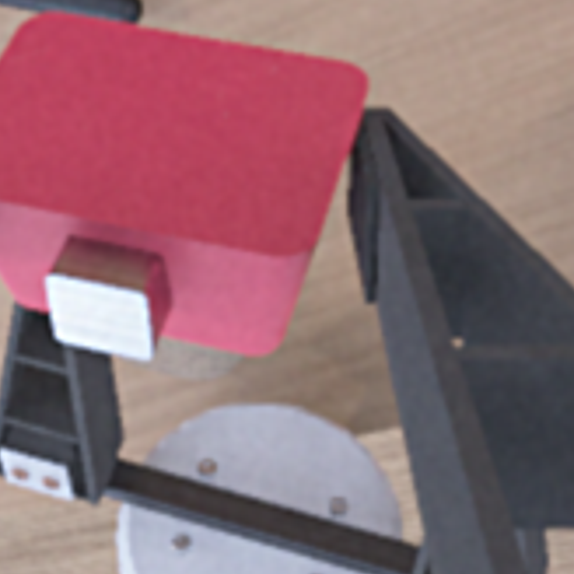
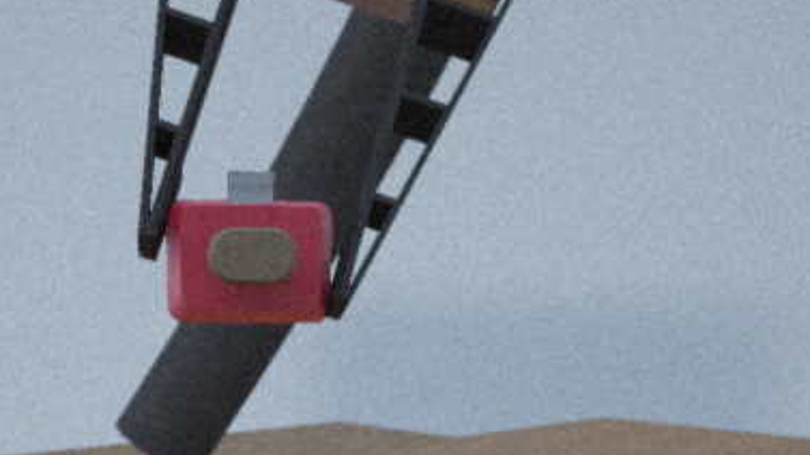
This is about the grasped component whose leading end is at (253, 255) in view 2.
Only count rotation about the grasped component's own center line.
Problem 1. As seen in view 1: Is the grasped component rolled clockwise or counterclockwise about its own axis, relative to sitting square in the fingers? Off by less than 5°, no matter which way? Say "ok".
clockwise
